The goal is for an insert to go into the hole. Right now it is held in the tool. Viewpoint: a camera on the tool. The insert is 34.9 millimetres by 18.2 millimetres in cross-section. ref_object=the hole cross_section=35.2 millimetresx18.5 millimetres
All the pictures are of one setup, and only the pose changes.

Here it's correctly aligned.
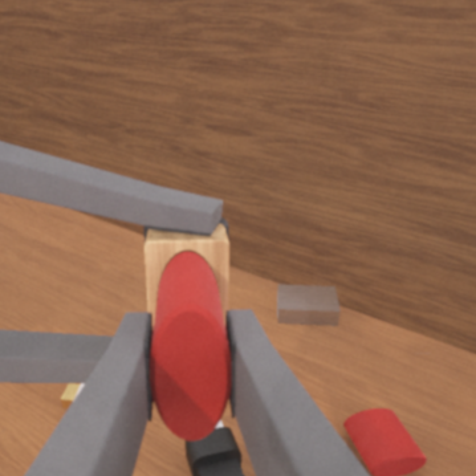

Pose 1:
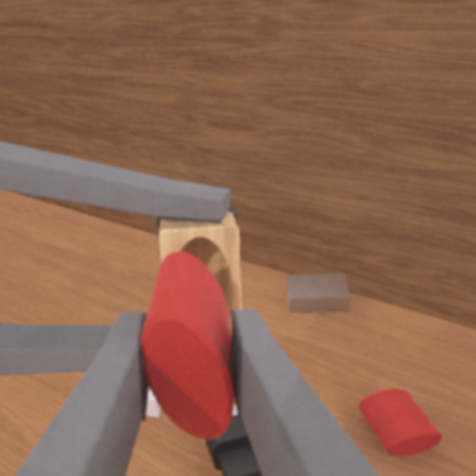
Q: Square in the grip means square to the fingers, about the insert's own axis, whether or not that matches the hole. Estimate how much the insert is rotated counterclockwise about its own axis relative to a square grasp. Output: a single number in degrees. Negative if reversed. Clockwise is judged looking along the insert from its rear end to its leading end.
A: 18.7
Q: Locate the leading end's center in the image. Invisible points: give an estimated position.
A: [194, 305]
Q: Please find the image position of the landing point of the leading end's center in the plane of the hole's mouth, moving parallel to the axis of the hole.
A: [193, 292]
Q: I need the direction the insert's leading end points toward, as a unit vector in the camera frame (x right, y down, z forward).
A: [0.01, -0.43, 0.90]

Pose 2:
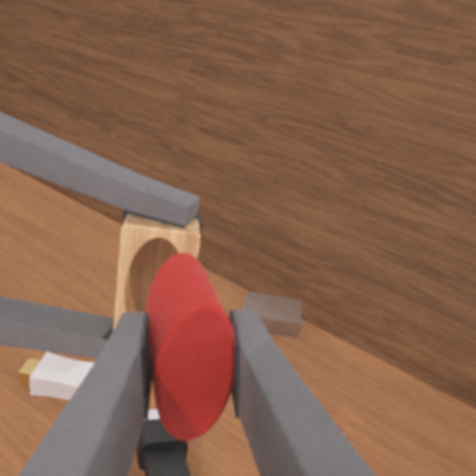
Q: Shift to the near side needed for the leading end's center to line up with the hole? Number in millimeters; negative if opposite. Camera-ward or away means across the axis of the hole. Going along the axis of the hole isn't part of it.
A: 0.1
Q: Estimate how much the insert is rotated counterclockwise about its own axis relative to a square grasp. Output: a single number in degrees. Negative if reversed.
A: -8.5
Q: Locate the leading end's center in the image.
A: [177, 309]
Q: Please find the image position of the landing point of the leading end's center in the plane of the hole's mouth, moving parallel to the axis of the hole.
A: [177, 294]
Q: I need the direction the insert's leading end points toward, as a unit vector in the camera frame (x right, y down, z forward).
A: [-0.16, -0.37, 0.91]

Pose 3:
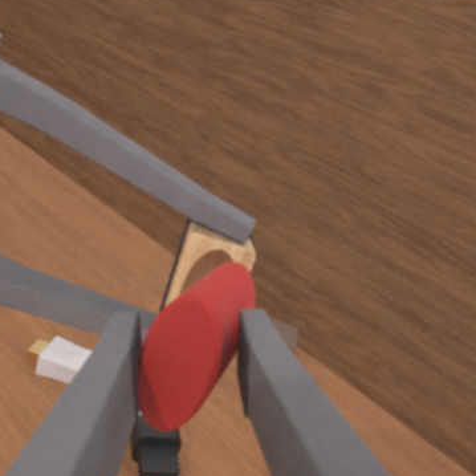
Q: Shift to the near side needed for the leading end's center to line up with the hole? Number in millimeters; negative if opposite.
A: -4.7
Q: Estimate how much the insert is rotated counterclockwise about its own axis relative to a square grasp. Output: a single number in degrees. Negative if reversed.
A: -19.5
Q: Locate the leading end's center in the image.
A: [220, 317]
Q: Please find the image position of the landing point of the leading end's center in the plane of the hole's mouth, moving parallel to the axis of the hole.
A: [216, 282]
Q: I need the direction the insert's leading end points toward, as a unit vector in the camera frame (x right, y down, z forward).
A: [0.26, -0.26, 0.93]

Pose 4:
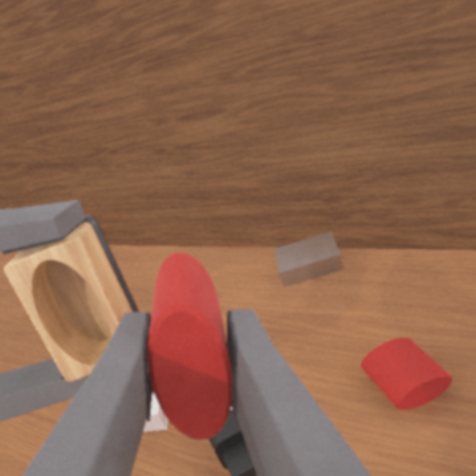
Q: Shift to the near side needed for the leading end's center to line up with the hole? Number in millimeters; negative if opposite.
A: -10.4
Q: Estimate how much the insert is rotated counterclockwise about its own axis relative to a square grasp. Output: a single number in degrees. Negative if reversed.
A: 9.4
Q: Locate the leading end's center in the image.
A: [188, 308]
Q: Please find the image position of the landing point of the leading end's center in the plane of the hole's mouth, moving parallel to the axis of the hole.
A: [188, 306]
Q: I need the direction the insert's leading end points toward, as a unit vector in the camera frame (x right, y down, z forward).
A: [-0.06, -0.39, 0.92]

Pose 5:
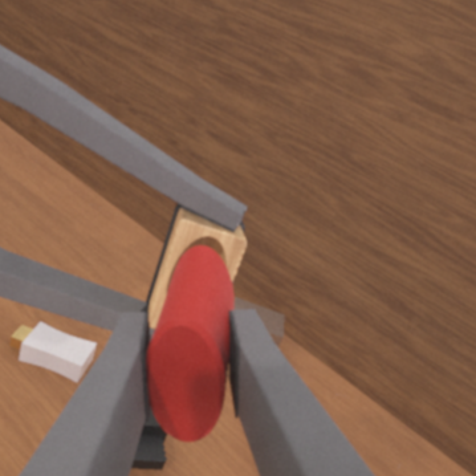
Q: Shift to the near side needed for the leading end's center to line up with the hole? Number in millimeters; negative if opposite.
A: -5.6
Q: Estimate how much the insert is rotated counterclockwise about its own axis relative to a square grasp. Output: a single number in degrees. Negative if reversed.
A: 0.5
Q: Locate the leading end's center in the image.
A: [202, 300]
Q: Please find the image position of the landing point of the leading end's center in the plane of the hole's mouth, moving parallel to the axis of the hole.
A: [199, 268]
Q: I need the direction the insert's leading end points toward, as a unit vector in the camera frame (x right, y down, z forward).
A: [0.09, -0.50, 0.86]

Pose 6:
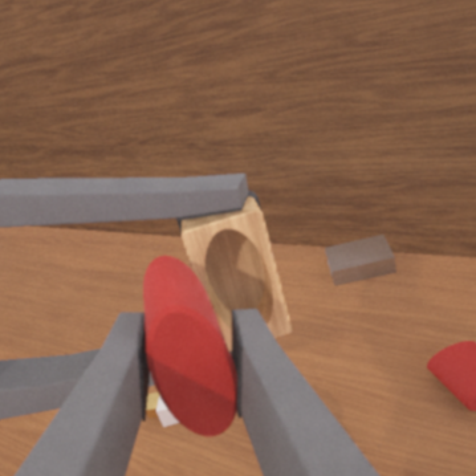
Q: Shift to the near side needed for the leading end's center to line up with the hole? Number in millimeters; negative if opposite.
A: 3.7
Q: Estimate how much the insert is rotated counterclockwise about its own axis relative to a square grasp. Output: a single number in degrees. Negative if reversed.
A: 17.7
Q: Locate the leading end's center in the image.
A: [179, 310]
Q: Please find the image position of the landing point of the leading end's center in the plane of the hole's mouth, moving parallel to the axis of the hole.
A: [179, 305]
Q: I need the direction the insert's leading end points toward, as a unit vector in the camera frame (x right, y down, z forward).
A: [-0.14, -0.37, 0.92]

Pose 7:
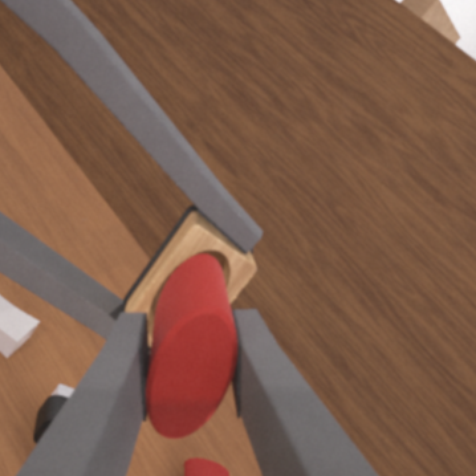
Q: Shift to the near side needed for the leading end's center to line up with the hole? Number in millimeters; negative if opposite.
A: 0.0
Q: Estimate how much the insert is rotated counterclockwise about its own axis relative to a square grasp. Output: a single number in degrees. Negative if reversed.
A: -19.1
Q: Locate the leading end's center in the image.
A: [188, 308]
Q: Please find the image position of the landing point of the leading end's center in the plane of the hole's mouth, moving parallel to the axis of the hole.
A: [188, 298]
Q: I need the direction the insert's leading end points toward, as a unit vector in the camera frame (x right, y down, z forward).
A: [-0.05, -0.39, 0.92]
